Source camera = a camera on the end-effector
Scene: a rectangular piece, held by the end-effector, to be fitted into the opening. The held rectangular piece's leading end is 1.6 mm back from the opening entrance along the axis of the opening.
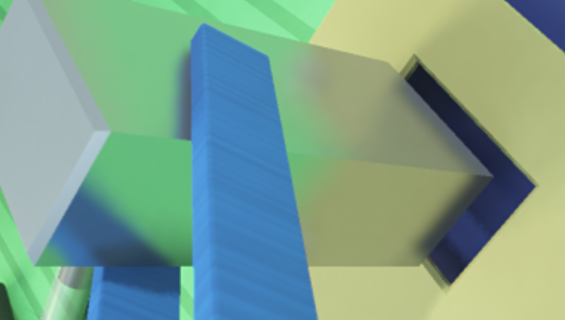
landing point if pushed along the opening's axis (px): (412, 161)
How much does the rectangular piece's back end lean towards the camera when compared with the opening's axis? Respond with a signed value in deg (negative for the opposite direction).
1
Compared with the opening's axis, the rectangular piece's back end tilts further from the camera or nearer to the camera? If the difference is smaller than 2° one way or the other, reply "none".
none
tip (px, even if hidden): (407, 161)
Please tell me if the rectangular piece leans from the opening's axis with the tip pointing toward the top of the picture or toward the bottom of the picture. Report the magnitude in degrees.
0°
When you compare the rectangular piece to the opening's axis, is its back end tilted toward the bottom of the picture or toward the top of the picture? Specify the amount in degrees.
0°
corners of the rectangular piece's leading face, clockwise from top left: (392, 71), (489, 177), (423, 257), (337, 147)
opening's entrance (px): (429, 169)
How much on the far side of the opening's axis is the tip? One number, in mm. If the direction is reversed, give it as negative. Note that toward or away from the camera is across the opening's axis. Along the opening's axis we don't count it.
4.4
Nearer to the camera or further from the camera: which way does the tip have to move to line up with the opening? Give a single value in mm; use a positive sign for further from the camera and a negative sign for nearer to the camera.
-4.4
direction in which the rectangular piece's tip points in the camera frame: [0.75, 0.13, 0.65]
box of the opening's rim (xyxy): [344, 59, 533, 287]
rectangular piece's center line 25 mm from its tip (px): (320, 150)
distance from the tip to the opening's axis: 4.5 mm
